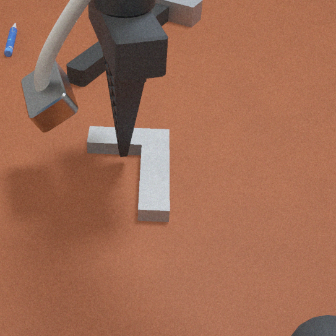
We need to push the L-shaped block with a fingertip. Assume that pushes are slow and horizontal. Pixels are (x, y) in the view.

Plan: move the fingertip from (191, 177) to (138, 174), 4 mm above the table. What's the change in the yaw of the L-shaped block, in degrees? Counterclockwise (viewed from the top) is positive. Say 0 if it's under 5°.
-19
